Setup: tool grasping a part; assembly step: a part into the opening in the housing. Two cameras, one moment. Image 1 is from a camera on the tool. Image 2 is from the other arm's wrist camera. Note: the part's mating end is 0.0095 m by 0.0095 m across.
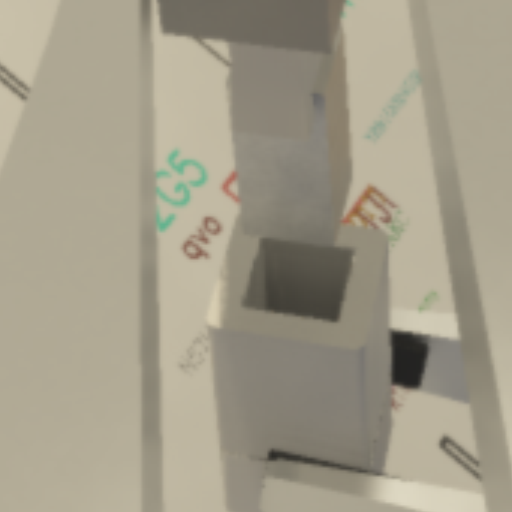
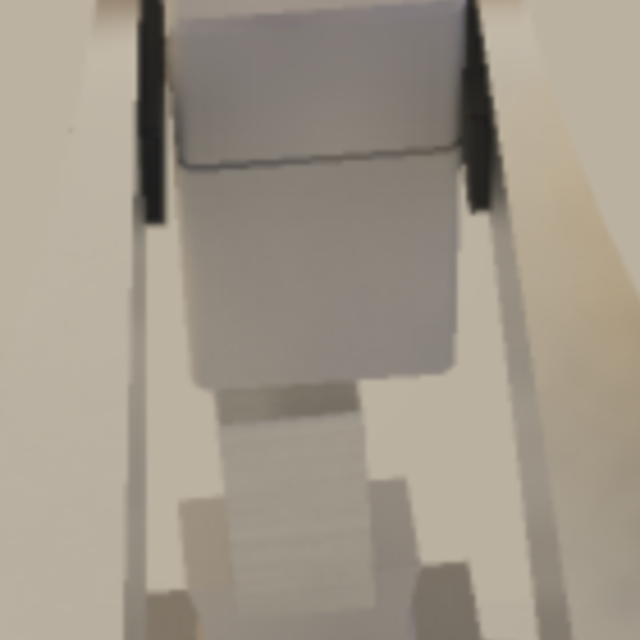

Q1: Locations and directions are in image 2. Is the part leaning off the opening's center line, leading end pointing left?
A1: yes
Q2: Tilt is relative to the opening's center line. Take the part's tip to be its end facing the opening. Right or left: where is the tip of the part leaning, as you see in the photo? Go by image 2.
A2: left
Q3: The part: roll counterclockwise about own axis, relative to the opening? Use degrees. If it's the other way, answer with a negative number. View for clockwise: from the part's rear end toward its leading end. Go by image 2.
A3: -1
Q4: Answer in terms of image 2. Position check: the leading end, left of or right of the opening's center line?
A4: left
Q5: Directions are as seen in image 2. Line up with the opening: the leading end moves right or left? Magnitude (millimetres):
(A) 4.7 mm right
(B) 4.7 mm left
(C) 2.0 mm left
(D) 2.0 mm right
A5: D
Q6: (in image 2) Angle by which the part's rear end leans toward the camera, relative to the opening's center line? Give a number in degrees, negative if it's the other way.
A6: -1
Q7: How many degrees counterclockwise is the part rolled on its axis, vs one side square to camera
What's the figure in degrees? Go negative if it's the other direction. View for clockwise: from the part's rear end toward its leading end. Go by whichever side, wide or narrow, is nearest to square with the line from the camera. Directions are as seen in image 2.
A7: -2
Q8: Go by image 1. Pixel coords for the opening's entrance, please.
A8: [298, 277]
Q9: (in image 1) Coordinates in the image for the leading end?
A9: [298, 208]
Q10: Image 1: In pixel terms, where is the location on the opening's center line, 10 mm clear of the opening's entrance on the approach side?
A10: [294, 210]
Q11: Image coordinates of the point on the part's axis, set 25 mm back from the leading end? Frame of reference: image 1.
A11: [283, 31]
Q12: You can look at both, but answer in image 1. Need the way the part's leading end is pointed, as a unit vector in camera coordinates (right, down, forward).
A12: [0.13, 0.79, 0.60]
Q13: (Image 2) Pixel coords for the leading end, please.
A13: [282, 363]
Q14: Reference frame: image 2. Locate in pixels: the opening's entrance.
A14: [312, 281]
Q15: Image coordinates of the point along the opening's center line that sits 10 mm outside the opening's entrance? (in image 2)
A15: [314, 380]
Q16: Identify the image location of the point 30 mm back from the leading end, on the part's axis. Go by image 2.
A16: [305, 621]
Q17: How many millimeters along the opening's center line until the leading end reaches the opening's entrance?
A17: 8.1 mm
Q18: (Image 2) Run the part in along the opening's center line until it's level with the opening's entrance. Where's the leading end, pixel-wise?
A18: [279, 282]
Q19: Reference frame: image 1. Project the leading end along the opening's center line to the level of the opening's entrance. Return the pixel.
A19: [301, 262]
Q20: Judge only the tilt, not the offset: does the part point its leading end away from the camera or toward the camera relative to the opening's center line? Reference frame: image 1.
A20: away
